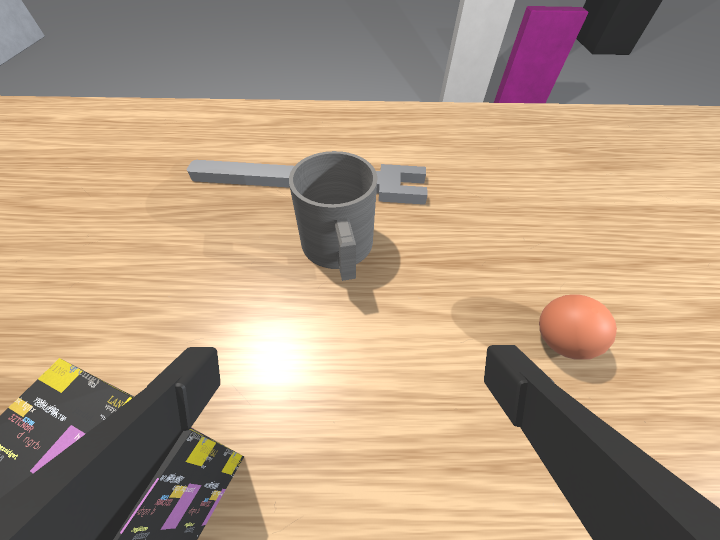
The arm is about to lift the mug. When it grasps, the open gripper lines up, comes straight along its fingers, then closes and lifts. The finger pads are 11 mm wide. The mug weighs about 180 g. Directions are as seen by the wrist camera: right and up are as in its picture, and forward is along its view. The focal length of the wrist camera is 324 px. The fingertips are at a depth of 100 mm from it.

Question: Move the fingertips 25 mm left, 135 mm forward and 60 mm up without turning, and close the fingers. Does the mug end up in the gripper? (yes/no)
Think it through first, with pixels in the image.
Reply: Open fingertips: [266, 227] and [379, 227]
Their height above the table: 76 mm
Way in: clear.
Between the pads: nothing. They close 10 mm short of it.
Answer: no

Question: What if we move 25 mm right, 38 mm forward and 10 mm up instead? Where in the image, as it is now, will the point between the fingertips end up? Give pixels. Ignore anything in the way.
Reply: [414, 314]

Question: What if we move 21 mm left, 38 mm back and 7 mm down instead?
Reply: [242, 457]
